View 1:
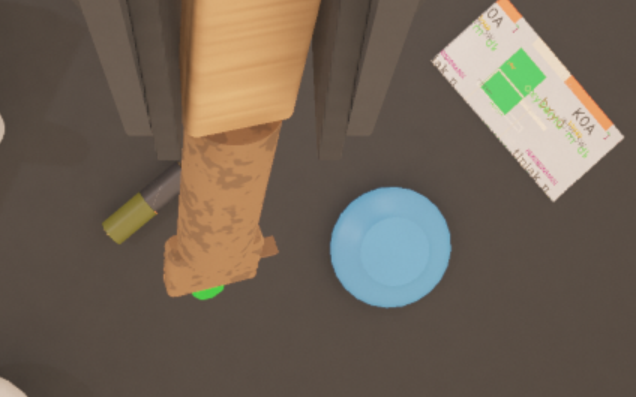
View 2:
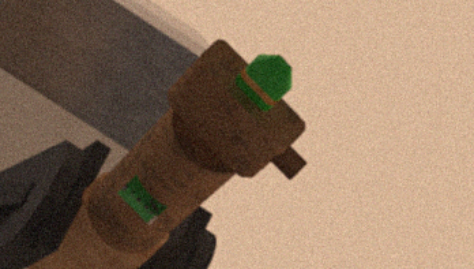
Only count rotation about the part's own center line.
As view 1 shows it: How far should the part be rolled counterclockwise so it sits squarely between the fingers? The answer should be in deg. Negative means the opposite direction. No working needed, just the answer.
-17

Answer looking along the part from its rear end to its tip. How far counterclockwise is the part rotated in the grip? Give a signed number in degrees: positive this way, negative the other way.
17

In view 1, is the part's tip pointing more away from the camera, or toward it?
away
